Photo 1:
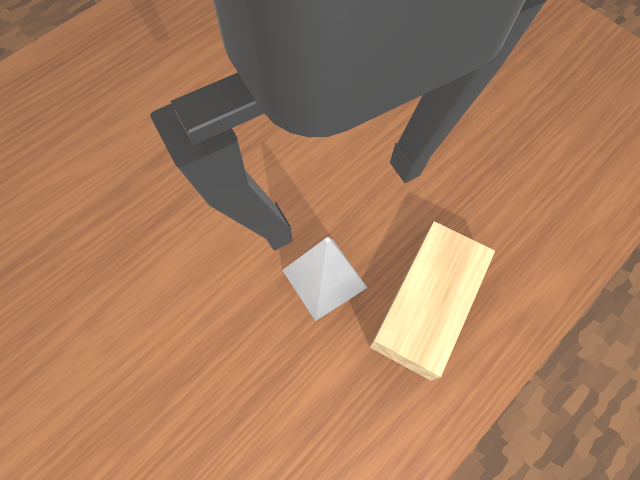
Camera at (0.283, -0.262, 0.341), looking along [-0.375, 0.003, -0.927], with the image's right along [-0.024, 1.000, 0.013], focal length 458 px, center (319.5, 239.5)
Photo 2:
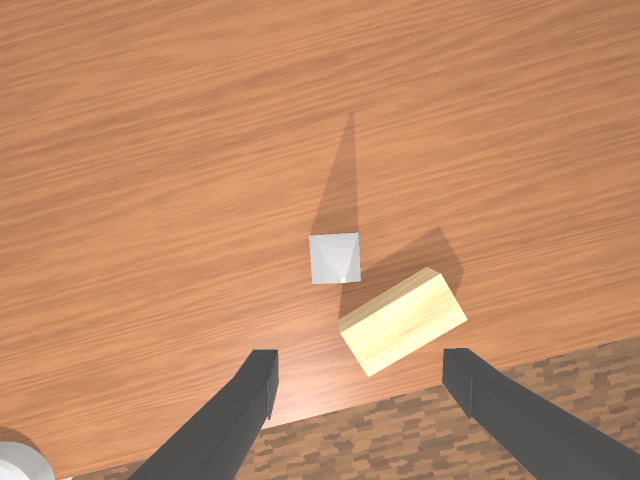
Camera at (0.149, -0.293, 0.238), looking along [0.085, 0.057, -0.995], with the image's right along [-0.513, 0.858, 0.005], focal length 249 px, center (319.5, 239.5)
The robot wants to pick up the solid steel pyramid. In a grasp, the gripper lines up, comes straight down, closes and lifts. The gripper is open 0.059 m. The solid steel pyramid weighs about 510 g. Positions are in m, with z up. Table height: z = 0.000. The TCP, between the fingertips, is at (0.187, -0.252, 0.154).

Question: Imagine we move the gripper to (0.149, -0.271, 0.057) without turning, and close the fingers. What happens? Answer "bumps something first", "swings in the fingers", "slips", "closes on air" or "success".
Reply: closes on air

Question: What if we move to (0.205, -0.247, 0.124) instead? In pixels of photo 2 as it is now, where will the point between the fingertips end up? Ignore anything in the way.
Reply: (340, 361)

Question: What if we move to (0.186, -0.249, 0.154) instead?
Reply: (370, 365)

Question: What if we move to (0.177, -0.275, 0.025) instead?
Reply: (319, 253)

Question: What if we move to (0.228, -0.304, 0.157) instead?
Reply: (173, 394)

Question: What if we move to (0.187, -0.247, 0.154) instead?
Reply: (372, 369)

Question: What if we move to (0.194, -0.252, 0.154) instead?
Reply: (351, 380)

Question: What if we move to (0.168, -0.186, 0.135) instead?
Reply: (502, 374)

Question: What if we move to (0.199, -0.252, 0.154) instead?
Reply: (344, 391)
